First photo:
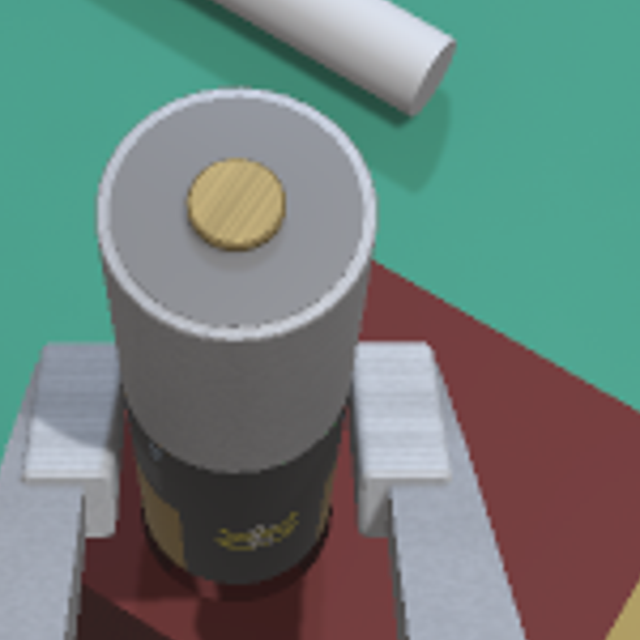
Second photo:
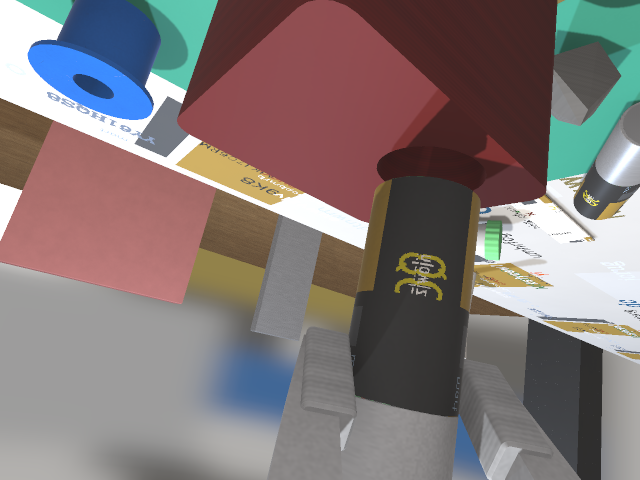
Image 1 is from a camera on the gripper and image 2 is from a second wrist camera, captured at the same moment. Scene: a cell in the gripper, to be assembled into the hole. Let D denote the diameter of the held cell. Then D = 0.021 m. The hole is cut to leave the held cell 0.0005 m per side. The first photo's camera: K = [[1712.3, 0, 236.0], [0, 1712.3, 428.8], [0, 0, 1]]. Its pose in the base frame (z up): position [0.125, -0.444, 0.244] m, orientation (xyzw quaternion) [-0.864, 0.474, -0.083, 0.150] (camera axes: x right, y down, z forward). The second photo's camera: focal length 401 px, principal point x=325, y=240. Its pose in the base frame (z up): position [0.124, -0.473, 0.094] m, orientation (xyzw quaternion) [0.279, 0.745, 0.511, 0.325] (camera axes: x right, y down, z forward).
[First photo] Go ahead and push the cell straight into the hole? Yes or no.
Yes. It's lined up and straight, so guide it straight in.
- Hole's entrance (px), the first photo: x=236, y=508
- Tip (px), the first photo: x=236, y=494
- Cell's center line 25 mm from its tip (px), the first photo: x=236, y=418
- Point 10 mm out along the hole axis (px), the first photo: x=236, y=482
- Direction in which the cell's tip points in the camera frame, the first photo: [0.00, 0.34, 0.94]
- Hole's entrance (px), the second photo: x=429, y=174
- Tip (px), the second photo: x=425, y=198
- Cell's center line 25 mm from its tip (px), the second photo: x=408, y=320
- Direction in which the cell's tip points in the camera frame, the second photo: [0.20, -0.94, 0.27]
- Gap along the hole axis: 5.5 mm
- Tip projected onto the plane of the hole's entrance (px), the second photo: x=429, y=174
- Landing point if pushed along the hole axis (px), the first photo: x=236, y=508
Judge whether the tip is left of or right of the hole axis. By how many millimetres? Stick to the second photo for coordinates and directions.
0.0 mm
